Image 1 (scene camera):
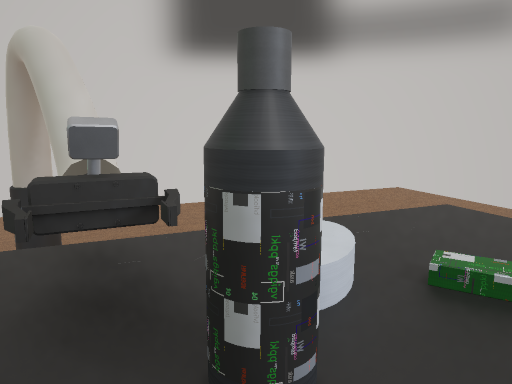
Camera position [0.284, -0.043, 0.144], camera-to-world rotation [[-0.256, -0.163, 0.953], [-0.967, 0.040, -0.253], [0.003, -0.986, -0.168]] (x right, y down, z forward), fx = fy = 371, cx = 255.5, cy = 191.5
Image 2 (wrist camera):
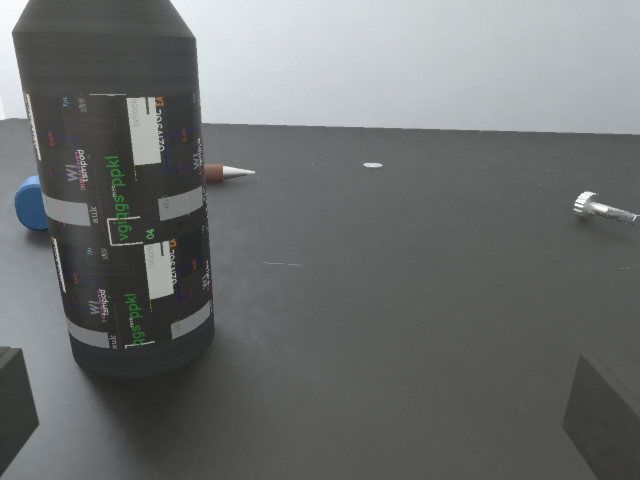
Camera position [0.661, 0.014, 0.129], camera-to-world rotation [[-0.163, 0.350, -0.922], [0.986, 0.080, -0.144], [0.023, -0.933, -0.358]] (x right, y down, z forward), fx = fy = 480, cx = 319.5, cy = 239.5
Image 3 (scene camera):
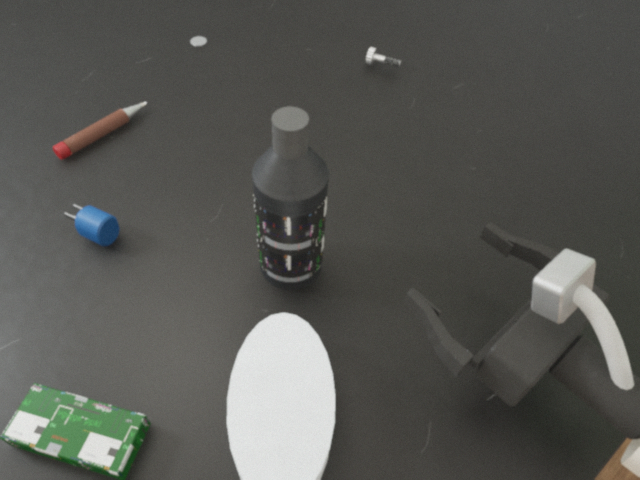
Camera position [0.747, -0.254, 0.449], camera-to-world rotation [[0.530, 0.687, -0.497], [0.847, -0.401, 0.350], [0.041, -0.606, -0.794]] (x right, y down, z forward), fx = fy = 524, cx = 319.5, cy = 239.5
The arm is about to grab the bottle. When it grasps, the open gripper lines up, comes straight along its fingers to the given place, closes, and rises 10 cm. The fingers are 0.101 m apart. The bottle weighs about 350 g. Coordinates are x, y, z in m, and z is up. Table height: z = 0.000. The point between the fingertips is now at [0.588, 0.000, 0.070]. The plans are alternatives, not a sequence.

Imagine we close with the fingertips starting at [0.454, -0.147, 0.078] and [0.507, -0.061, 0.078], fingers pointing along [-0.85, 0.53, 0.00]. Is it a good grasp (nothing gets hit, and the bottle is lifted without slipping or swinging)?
Yes.

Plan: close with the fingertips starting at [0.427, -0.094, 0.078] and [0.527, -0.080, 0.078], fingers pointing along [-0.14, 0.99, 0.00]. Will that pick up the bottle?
Yes

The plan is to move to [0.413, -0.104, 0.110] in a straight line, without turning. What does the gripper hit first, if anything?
The bottle

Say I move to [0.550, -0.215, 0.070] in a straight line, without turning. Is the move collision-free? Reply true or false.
true
